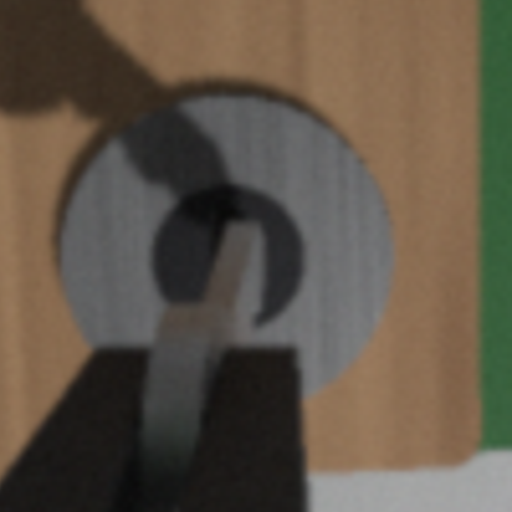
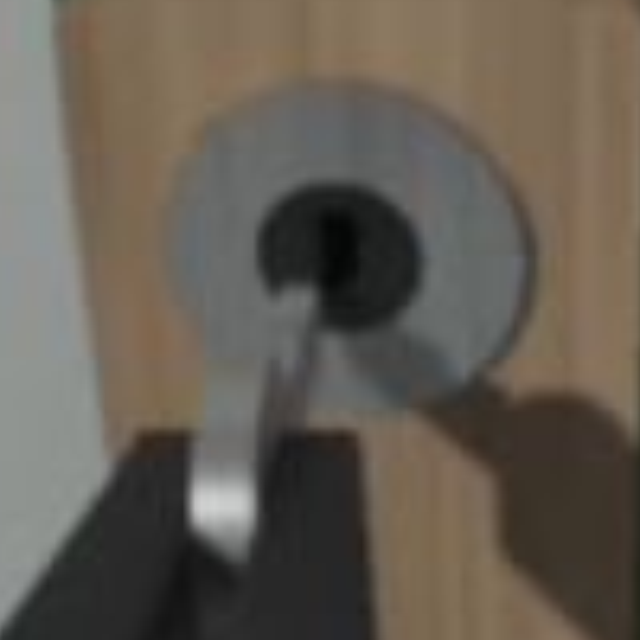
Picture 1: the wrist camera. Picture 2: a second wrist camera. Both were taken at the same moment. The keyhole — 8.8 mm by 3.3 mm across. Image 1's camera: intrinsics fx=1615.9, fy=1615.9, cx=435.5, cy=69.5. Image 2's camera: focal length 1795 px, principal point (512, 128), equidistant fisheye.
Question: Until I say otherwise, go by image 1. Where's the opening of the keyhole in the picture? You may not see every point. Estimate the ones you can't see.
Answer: (228, 259)
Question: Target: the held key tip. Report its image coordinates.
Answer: (249, 253)
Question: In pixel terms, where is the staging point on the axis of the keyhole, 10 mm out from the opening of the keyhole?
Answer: (222, 289)
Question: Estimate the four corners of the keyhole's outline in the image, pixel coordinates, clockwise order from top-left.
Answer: (209, 213), (245, 212), (247, 305), (212, 306)
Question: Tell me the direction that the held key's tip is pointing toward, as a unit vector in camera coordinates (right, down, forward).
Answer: [0.00, -0.28, 0.96]
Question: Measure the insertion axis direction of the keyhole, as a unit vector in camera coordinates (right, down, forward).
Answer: [-0.08, -0.15, 0.99]
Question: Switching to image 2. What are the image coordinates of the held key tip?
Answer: (305, 305)
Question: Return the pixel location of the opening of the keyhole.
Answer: (339, 258)
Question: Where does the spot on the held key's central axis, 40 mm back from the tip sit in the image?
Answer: (235, 550)
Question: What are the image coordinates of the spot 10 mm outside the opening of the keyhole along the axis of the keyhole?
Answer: (318, 319)
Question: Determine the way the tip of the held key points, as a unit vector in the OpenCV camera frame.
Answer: [0.00, -0.28, 0.96]
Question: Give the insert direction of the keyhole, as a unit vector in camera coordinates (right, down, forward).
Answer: [0.07, -0.40, 0.91]
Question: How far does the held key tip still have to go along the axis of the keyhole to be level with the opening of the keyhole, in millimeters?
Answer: 4.9 mm
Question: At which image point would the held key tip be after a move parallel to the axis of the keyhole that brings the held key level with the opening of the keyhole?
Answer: (315, 276)
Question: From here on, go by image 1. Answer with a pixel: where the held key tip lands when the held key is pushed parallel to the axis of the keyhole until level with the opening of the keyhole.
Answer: (251, 240)
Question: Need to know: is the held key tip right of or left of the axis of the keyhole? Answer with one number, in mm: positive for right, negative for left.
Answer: 2.1
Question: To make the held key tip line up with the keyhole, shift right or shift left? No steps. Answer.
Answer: left
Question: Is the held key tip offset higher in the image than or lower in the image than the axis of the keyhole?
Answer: higher
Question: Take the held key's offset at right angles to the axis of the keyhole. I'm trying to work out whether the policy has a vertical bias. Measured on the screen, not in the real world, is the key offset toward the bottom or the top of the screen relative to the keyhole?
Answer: Top
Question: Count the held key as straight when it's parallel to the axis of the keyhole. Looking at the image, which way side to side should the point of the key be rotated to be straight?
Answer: Left
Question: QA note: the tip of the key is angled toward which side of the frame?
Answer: Right
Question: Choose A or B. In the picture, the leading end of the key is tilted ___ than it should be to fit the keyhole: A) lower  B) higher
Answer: B
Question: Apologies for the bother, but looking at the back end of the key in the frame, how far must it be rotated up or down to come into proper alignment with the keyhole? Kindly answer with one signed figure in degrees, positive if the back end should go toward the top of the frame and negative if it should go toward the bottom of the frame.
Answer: +8°
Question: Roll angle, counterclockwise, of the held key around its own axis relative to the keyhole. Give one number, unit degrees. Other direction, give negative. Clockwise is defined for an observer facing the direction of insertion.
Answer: 0
